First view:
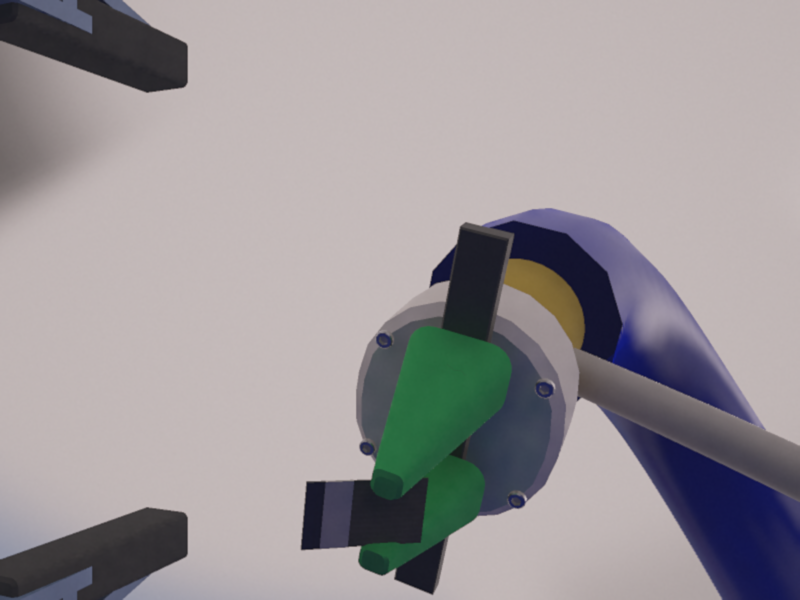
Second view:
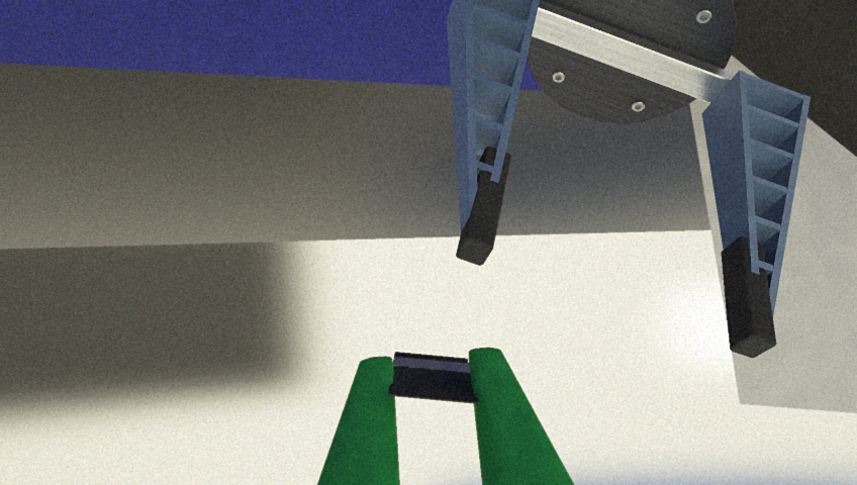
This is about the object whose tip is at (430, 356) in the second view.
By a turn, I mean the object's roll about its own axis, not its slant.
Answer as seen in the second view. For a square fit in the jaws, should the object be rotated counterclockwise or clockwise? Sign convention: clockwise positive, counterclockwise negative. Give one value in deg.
-10
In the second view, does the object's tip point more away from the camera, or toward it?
away
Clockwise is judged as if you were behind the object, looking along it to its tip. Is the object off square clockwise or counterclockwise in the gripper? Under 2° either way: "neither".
clockwise
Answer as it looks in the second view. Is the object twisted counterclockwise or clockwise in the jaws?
clockwise
